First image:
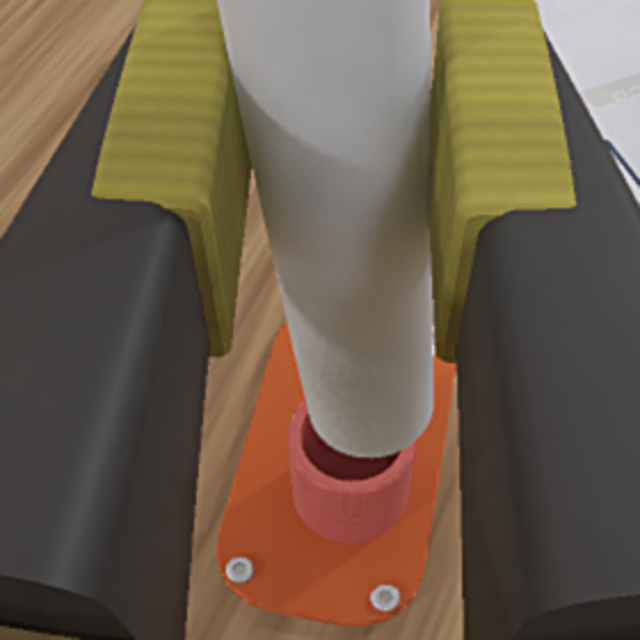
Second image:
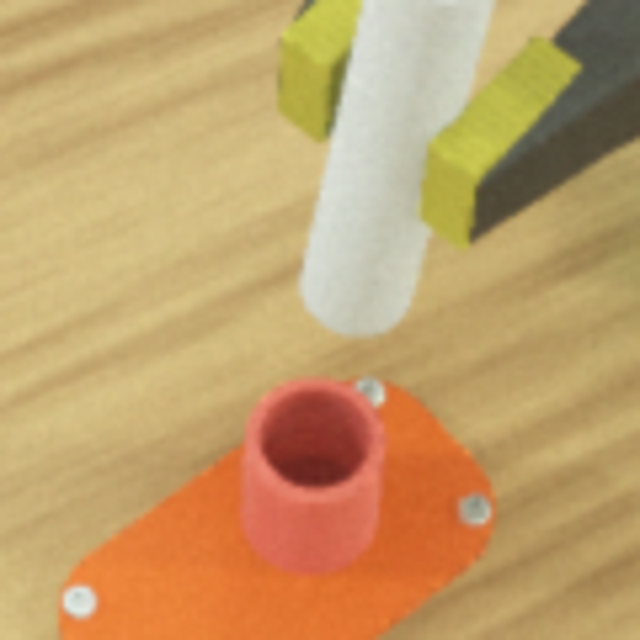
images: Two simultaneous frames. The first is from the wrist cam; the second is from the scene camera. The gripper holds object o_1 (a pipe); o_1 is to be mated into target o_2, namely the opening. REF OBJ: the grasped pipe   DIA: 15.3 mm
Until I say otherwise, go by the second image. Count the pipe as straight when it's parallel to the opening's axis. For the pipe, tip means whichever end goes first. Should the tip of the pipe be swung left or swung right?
It should be swung right.
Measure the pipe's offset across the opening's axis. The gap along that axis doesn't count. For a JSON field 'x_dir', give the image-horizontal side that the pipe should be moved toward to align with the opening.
left
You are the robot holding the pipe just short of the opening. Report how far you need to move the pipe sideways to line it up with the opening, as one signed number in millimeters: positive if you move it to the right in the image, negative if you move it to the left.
-3.9 mm
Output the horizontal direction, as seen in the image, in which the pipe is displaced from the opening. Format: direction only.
right
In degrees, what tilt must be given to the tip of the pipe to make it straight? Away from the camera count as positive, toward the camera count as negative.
-3°
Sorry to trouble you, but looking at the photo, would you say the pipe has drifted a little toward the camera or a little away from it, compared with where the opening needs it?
away
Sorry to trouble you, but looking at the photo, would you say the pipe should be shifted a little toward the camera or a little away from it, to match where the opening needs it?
toward
